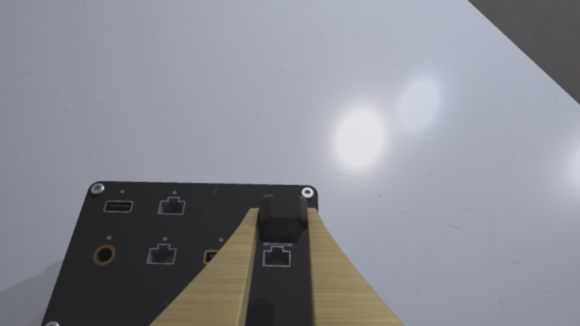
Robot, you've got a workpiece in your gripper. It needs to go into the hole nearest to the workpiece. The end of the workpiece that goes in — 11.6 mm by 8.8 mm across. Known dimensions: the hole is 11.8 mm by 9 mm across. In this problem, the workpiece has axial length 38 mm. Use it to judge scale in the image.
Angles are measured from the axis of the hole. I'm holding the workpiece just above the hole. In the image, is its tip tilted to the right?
No

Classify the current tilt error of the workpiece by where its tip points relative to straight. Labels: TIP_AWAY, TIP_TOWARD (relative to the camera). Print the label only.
TIP_AWAY

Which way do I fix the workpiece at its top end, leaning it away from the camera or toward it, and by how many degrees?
Away from the camera, 7°

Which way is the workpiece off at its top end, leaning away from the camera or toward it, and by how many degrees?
Toward the camera, 7°

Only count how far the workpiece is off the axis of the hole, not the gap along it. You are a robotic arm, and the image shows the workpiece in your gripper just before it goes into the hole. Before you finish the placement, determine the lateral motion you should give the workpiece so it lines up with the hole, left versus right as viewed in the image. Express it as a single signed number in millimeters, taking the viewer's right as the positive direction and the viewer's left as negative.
-1.0 mm

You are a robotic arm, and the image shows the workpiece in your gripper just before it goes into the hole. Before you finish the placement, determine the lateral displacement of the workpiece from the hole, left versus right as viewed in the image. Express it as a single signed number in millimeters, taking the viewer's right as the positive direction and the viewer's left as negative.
+1.0 mm
